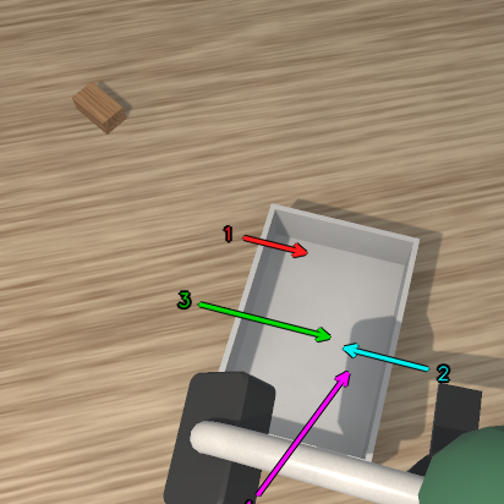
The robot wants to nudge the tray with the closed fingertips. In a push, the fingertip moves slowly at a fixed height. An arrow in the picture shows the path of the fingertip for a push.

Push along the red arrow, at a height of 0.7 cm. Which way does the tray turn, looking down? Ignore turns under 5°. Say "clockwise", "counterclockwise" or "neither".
clockwise
